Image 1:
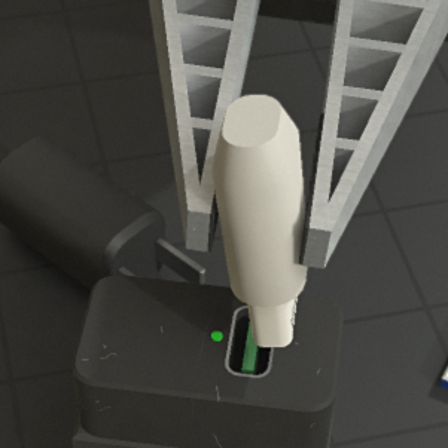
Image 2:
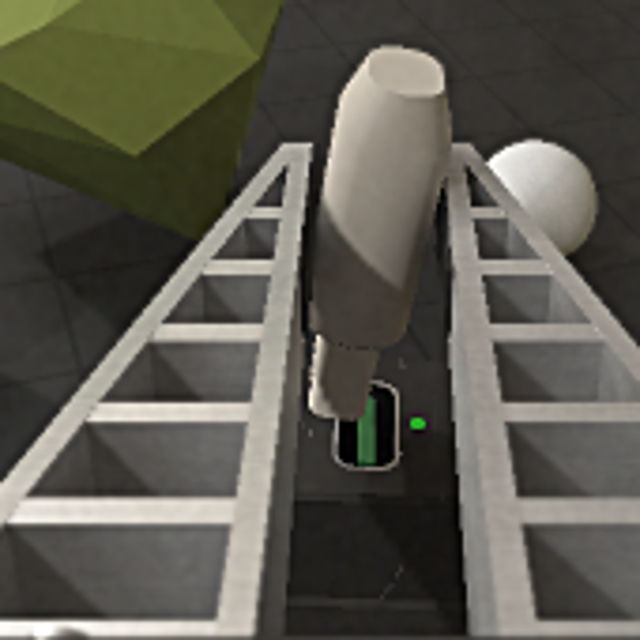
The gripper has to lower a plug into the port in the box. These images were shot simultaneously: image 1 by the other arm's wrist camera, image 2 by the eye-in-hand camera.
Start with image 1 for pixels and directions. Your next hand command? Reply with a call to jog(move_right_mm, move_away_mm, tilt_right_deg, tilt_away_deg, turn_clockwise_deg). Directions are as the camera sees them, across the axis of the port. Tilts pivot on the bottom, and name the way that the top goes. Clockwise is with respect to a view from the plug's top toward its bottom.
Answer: jog(-3.9, -0.2, 8, -1, 0)

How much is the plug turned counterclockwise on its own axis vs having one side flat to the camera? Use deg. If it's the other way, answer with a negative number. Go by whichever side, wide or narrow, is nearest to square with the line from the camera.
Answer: -12
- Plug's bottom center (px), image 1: (276, 315)
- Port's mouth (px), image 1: (251, 341)
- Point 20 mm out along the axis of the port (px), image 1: (256, 264)
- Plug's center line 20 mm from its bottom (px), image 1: (265, 232)
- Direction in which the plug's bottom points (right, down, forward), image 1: [0.13, 0.59, 0.80]
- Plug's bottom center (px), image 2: (337, 379)
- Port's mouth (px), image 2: (366, 424)
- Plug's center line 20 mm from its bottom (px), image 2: (367, 245)
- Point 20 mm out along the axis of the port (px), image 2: (374, 293)
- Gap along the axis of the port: 7 mm
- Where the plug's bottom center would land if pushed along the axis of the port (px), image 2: (335, 425)
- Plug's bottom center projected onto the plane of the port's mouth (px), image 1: (273, 341)
